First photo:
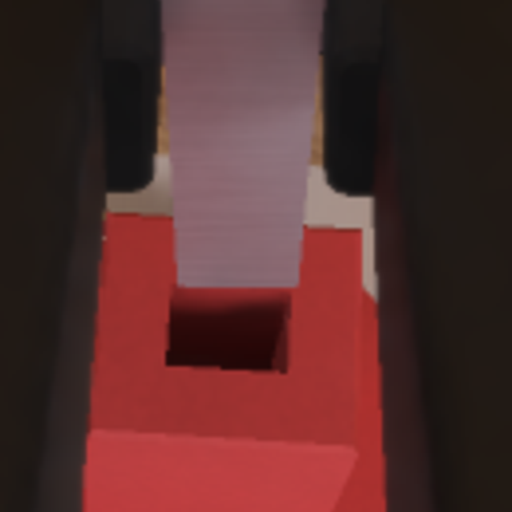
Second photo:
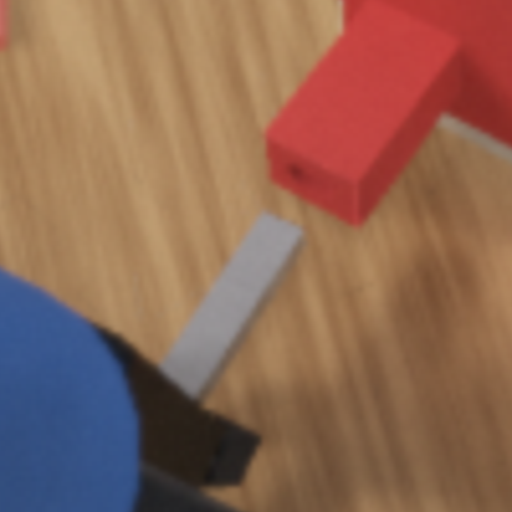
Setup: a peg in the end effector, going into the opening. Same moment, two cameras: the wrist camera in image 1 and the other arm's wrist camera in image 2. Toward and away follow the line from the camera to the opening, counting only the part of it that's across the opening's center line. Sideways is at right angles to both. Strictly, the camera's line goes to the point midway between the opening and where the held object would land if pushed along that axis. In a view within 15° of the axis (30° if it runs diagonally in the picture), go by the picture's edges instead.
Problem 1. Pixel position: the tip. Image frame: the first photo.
(238, 250)
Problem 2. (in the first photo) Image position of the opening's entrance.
(229, 327)
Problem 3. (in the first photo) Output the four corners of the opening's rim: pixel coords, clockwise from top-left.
(171, 283), (291, 291), (288, 373), (165, 365)
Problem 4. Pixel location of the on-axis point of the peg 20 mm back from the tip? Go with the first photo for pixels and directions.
(240, 124)
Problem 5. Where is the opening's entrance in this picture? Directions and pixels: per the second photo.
(311, 183)
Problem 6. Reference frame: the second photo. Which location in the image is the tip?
(286, 226)
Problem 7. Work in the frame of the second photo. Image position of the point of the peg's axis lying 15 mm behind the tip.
(235, 303)
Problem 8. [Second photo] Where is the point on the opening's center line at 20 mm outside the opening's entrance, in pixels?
(238, 280)
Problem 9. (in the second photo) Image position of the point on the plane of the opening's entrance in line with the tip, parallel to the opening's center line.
(312, 191)
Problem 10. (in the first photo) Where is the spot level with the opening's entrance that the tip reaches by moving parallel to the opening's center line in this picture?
(230, 288)
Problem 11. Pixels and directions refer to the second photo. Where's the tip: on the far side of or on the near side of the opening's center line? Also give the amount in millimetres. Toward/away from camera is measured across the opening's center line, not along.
2 mm to the far side
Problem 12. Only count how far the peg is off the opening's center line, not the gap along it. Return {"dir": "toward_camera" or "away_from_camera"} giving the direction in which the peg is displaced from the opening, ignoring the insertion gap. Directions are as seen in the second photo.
{"dir": "away_from_camera"}
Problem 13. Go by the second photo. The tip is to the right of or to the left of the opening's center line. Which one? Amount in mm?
1 mm right
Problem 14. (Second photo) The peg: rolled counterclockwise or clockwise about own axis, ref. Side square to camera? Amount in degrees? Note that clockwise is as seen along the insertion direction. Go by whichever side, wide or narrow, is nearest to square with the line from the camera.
Hard to tell from this view: probably between 3 deg counterclockwise and 54 deg counterclockwise. I'd look again from closer, or from another side.
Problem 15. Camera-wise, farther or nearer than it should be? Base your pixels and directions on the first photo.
Farther
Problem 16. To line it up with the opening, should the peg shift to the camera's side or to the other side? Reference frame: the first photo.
the camera's side
